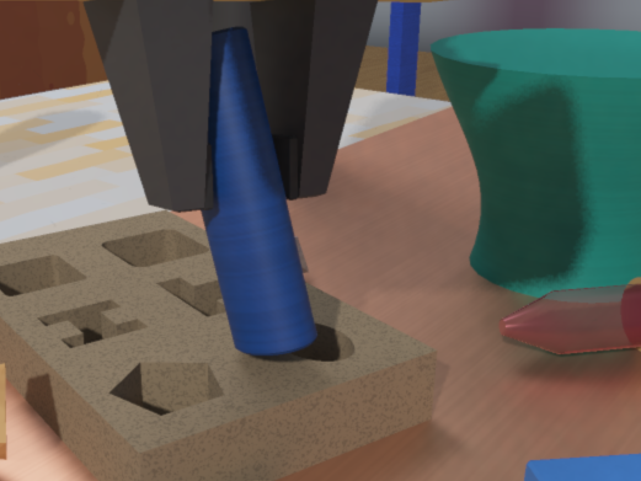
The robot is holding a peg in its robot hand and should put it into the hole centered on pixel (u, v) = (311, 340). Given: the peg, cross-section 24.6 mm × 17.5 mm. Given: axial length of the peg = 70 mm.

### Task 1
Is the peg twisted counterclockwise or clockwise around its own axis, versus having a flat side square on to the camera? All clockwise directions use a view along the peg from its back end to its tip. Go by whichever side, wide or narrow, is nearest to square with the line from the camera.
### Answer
counterclockwise
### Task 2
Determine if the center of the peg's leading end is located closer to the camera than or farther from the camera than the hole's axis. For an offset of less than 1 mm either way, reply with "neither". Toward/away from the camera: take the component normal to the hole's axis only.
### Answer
closer
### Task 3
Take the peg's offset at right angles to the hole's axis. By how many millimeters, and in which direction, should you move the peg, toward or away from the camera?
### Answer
12.7 mm away from the camera
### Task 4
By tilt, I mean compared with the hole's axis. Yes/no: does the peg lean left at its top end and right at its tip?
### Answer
yes
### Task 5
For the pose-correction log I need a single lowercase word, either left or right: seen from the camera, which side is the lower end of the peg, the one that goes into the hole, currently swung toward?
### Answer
right
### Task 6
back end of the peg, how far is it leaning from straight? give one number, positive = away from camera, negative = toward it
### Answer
+10°
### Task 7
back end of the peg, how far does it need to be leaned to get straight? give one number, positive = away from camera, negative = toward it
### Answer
-10°
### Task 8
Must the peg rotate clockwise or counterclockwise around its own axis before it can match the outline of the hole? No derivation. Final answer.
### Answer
counterclockwise
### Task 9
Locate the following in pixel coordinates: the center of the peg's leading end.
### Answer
(275, 342)
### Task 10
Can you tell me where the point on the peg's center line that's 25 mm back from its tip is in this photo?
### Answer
(250, 239)
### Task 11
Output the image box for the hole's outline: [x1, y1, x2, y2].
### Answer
[270, 321, 354, 361]
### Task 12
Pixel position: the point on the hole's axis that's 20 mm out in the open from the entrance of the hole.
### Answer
(313, 264)
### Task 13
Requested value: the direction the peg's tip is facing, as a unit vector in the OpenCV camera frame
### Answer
[0.24, 0.95, 0.21]
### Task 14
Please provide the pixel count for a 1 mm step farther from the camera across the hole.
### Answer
1.8
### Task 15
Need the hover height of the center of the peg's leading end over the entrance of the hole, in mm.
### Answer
5.4
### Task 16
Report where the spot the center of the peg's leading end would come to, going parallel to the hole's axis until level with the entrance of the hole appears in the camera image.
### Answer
(275, 363)
